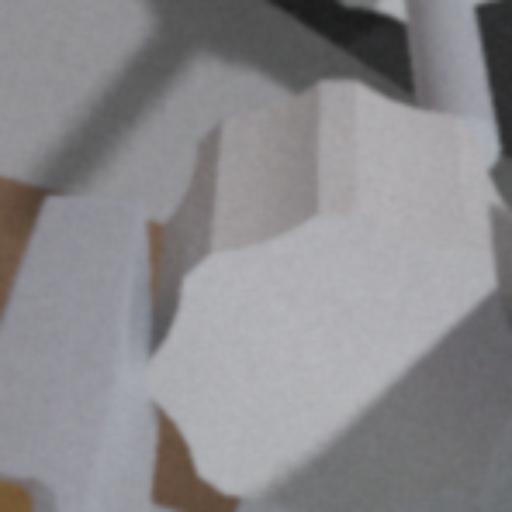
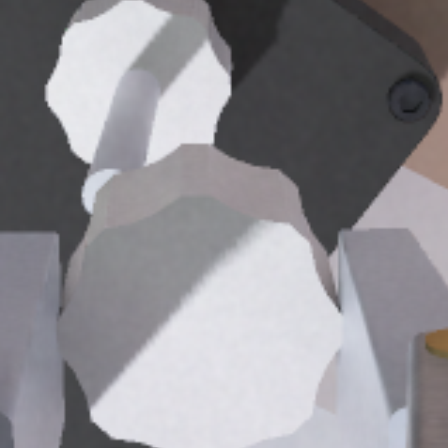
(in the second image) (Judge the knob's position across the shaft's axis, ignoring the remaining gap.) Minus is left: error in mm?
10.3 mm
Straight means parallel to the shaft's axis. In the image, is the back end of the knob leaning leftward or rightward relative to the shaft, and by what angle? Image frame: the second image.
Rightward, 1.6°
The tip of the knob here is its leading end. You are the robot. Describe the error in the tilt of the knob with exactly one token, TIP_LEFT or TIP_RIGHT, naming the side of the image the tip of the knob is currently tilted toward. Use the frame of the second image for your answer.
TIP_LEFT
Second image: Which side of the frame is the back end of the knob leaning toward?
Right
